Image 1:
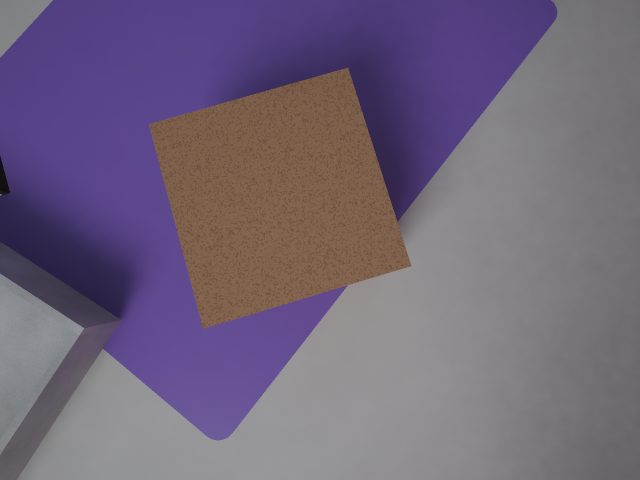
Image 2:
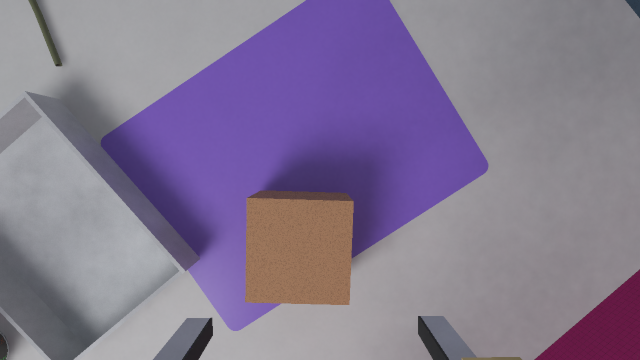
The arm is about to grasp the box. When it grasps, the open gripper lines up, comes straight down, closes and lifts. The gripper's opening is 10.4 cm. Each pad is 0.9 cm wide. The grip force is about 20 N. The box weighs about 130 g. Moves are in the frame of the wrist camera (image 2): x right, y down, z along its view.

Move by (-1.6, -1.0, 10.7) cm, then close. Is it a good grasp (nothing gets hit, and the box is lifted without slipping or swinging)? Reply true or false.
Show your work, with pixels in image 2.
Open fingertips: (239, 253) and (359, 253)
Their height above the table: 5.6 cm
Way in: clear.
The fingers overlap it by 0.7 cm from their tips.
Width at the pads: 8.9 cm
Once gripped, the pads press on it head-on.
Weight: about 130 g
Center of mass: (300, 242), 0.3 cm horizontally from the middle of where it's gripped
The pads can hold that.
Answer: true
